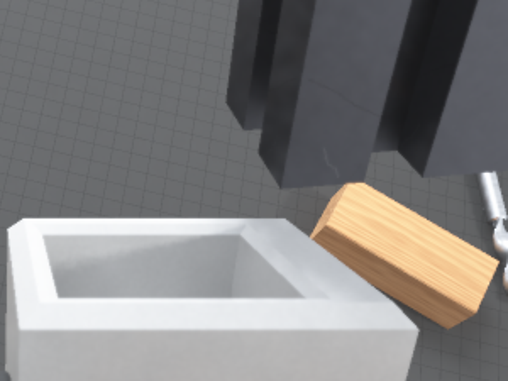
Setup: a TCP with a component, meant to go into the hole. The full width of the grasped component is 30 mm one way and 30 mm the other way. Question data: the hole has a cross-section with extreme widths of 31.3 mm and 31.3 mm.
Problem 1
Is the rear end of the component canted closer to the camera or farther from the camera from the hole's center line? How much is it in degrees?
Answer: 15.3 deg closer
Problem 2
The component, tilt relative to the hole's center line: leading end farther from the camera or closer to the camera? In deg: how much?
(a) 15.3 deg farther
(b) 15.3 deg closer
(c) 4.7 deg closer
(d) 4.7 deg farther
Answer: a
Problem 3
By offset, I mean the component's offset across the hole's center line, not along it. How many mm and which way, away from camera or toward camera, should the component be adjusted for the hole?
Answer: 24.6 mm toward the camera.
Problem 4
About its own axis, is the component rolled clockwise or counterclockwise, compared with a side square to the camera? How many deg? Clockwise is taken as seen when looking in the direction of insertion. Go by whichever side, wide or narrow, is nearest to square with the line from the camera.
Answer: 25.3 deg counterclockwise
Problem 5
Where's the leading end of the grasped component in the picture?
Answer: (352, 133)
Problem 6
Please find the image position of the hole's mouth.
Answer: (161, 256)
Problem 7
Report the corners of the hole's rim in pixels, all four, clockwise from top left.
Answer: (42, 226), (241, 226), (315, 295), (60, 295)
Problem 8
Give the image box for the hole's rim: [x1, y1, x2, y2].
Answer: [42, 226, 315, 295]
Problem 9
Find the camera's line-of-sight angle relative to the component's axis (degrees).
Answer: 66.5
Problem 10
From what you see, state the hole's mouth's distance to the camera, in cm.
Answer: 11.7 cm
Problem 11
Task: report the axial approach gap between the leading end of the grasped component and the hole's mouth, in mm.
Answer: 14.0
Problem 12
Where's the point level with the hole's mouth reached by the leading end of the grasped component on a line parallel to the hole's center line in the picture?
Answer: (333, 226)
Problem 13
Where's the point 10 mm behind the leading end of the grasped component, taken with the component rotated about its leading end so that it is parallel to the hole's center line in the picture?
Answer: (367, 60)
